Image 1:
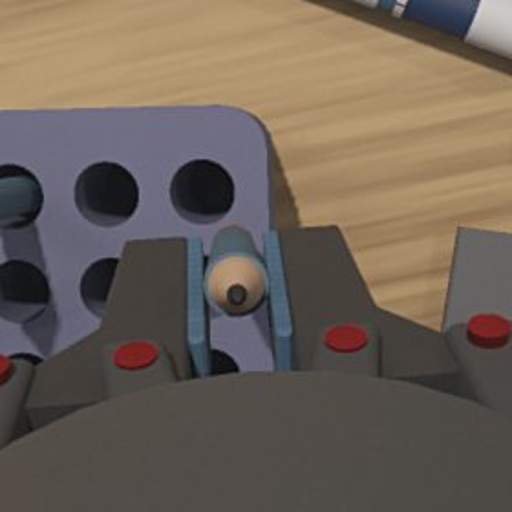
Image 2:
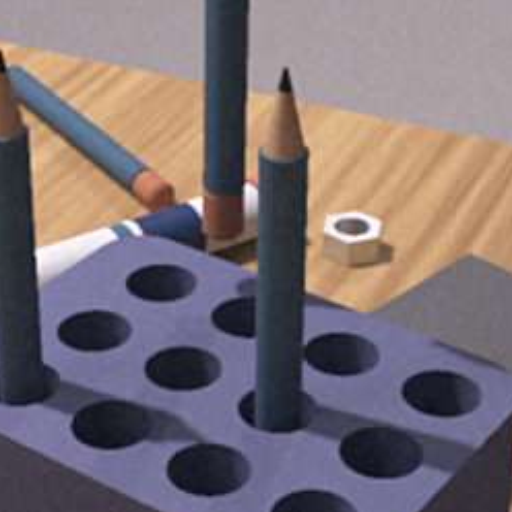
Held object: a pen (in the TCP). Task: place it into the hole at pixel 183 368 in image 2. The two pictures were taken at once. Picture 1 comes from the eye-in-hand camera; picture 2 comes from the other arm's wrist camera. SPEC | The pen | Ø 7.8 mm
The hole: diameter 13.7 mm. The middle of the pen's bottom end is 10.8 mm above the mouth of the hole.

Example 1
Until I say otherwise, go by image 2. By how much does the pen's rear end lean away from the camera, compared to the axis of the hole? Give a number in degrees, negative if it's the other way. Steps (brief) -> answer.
If it were straight, the pen would be seen about 59° from end-on
It's seen about 64° from end-on
Its rear end leans 64 - 59 = 5° away from the camera, so its leading end points toward the camera
So: 5
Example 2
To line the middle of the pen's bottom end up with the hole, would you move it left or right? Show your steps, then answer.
Leading end at [223, 234], hole at [183, 368]
Gap along the axis ≈ 10.8 mm
Pushed straight in, it lands at [223, 283]
Its miss has a component of 40.3 px right
Scale that way ≈ 5.5 px/mm
Offset = 40.3 / 5.5 = 7.3 mm
So: Left
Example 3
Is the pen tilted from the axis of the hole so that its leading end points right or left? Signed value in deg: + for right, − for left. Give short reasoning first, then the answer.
Leading end at [223, 234]
30 mm back along its center line: [225, 82]
If it were straight, that would be at [223, 88]
The difference has a component of 2.4 px right
At about 5.62 px/mm, that's 2.4 / 5.62 = 0.4 mm
Its rear end leans asin(0.4 / 30) = 1° that way, so its leading end points left
So: -1
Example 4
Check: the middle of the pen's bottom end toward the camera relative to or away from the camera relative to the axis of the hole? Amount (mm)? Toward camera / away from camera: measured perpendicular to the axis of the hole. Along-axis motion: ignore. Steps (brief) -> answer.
Image 2: leading end at [223, 234], hole at [183, 368]
Image 1: leading end at [232, 242], hole at [111, 289]
Let g be the gap along the axis, d the offset away from image 2's camera, and s the offset to the right in image 2
s ≈ 7.3 mm
In image 2 it looks 24.7 mm out along the axis: 0.82 g + 0.58 d - 0.01 s = 24.7
In image 1 it looks -24.4 mm out along the axis: 0.24 g - 0.97 d = -24.4
Solving: g = 10.6 mm, d = 27.8 mm
So: 27.8 mm away
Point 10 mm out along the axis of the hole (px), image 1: [102, 296]
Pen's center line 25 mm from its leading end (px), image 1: [233, 251]
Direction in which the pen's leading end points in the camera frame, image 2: [0.00, 0.92, 0.40]
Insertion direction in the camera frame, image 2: [0.02, 0.88, 0.48]
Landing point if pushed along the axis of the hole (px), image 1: [236, 237]
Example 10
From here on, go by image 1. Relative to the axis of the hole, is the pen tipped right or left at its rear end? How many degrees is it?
5° right
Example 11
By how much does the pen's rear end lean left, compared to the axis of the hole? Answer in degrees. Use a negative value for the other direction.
-5
